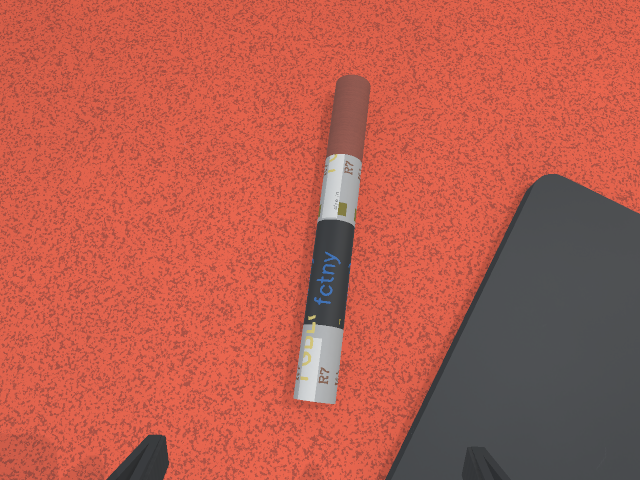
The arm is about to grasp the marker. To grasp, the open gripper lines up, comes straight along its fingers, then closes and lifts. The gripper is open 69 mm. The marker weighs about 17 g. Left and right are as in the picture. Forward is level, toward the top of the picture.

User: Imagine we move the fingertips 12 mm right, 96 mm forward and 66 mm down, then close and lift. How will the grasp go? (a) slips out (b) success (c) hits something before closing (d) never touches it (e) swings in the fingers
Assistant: b

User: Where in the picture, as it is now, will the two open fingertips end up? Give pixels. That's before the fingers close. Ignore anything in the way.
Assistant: (265, 186) and (426, 192)

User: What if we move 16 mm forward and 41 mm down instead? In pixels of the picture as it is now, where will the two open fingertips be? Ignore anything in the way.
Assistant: (210, 379) and (422, 387)

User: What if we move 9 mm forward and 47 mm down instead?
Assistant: (213, 401) and (419, 409)

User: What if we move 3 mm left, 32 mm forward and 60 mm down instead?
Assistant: (217, 335) and (401, 342)

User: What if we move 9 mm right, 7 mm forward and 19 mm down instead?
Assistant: (222, 414) and (472, 424)
